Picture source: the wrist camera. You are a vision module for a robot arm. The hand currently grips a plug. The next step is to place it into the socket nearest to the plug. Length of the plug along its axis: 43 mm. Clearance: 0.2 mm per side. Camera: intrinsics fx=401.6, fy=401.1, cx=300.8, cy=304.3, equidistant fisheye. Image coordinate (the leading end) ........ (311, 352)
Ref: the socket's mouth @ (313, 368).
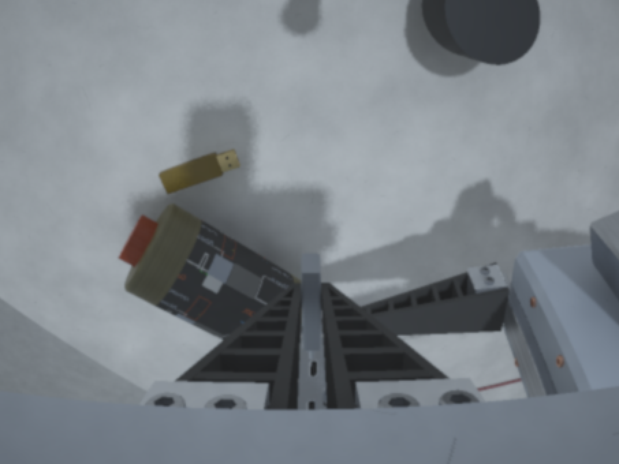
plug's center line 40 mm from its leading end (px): (311, 270)
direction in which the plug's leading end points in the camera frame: [0.02, 0.78, 0.62]
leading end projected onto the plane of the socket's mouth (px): (313, 370)
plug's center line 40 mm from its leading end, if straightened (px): (305, 275)
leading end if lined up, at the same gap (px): (312, 350)
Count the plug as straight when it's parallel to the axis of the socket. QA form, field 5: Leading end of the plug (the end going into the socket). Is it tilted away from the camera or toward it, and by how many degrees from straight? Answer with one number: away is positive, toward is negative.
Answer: -4°
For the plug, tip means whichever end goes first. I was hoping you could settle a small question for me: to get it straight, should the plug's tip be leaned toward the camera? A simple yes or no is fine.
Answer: No
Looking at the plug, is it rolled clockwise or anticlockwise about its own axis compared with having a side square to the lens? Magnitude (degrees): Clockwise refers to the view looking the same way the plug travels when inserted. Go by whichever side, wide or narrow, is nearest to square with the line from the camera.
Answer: 0°
